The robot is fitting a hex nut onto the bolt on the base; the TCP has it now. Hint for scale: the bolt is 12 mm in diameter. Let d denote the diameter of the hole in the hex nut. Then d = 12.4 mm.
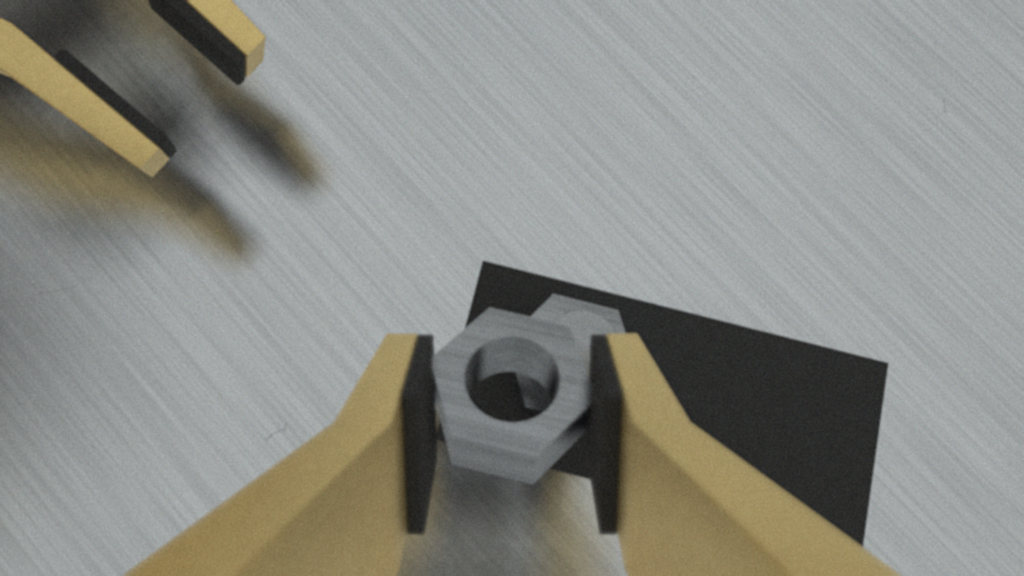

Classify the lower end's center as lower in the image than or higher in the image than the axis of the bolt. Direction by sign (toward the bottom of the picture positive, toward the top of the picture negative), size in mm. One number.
10
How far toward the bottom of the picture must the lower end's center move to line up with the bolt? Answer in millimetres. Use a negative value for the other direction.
-10
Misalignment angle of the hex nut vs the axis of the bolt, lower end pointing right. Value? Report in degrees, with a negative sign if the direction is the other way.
1
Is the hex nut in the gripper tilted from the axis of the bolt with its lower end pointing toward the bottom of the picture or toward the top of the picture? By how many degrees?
Down, 19°
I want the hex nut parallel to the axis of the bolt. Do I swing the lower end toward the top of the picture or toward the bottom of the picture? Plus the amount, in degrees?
Up, 19°
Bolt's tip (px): x=582, y=345
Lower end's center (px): x=509, y=411
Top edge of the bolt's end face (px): x=581, y=308
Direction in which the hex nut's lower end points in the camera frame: [-0.03, 0.54, 0.84]
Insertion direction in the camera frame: [-0.05, 0.23, 0.97]
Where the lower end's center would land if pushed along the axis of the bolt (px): x=507, y=414
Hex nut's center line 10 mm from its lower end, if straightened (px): x=513, y=404
